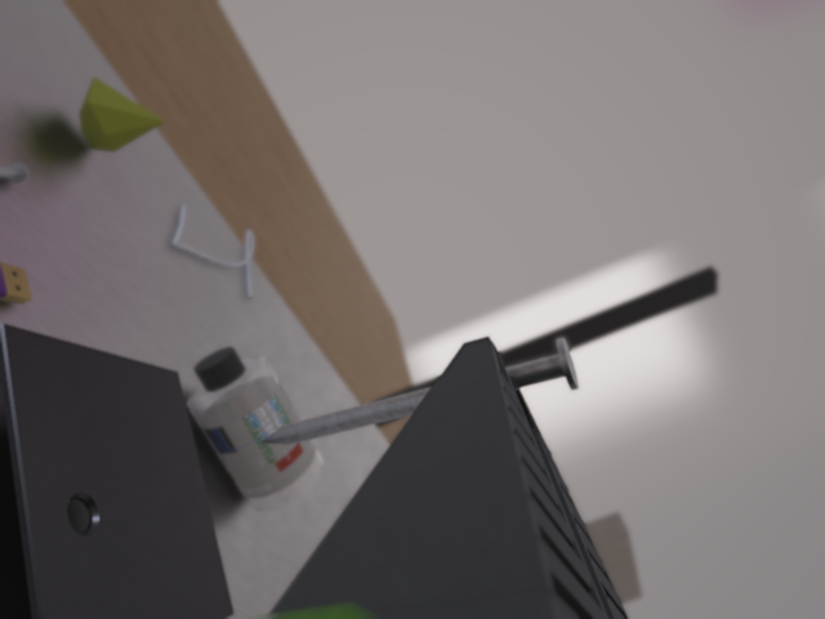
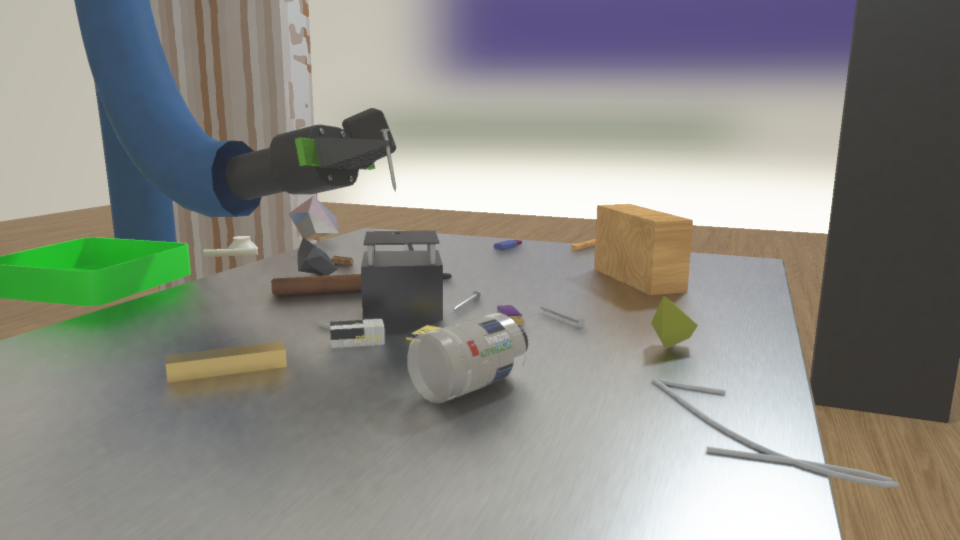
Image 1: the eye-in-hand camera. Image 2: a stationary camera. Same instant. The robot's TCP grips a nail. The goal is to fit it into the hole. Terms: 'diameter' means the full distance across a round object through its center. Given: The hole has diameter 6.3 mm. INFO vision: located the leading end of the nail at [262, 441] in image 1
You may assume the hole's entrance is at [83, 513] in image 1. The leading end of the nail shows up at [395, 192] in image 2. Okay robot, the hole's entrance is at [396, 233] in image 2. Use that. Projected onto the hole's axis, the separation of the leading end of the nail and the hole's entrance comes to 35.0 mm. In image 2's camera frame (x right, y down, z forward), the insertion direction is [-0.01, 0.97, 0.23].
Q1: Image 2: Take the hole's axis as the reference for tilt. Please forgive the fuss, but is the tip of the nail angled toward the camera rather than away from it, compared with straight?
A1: Yes

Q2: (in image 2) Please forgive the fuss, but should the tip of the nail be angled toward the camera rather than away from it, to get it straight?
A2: No
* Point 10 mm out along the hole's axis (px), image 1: [133, 493]
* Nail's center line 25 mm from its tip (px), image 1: [392, 408]
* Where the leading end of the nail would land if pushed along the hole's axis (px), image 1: [83, 512]
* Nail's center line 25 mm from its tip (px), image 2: [390, 163]

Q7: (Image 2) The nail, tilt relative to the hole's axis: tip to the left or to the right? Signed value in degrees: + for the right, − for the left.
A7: +9

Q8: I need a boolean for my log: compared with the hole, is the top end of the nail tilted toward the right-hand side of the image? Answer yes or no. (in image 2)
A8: no
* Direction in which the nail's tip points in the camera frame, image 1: [-0.90, 0.28, 0.32]
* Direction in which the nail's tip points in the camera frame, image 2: [0.17, 0.98, 0.05]
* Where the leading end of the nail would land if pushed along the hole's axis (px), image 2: [396, 233]
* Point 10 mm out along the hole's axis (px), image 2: [396, 221]
